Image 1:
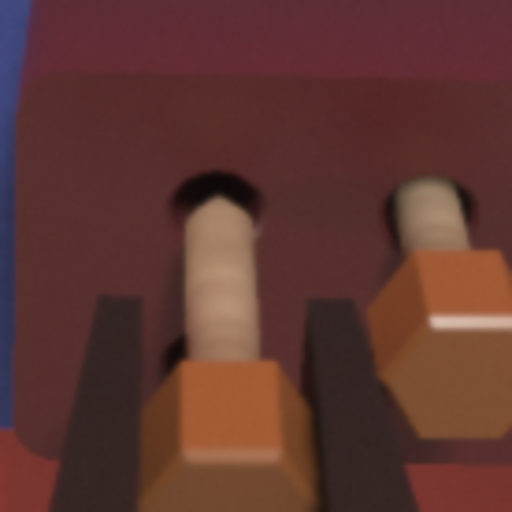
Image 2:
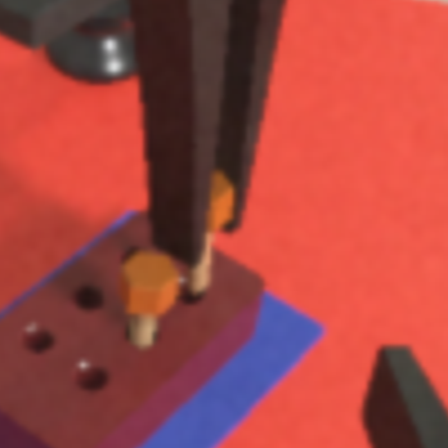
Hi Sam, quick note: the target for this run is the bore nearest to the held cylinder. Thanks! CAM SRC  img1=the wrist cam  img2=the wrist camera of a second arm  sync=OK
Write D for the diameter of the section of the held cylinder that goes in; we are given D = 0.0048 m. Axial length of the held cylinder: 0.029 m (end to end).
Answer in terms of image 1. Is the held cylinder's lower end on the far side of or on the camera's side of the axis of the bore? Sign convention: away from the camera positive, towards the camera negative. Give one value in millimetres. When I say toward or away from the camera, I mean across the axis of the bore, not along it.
-1.8

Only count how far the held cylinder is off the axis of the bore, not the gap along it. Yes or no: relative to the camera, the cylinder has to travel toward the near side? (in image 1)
No

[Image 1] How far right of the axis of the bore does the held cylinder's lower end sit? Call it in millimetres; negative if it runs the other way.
0.2

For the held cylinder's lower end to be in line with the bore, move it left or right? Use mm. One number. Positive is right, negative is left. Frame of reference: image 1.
-0.2

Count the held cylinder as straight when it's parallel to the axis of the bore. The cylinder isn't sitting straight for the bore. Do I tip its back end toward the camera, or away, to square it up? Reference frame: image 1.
Toward

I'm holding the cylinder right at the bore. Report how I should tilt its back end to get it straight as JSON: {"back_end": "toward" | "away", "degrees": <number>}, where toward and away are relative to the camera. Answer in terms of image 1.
{"back_end": "toward", "degrees": 4}
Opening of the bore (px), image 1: (216,213)
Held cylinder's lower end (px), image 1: (218,204)
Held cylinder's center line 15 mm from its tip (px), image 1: (223,351)
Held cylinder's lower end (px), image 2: (195,290)
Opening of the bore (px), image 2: (187,291)
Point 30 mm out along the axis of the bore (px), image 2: (205,186)
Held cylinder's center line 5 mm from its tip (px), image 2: (197,273)
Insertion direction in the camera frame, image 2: [-0.04, 0.81, 0.59]
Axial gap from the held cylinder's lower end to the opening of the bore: 1.5 mm
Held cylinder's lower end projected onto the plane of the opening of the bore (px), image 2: (194,295)
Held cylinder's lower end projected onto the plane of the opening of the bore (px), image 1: (217,192)

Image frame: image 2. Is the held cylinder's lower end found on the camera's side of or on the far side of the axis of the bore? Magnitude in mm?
0.9 mm to the camera's side
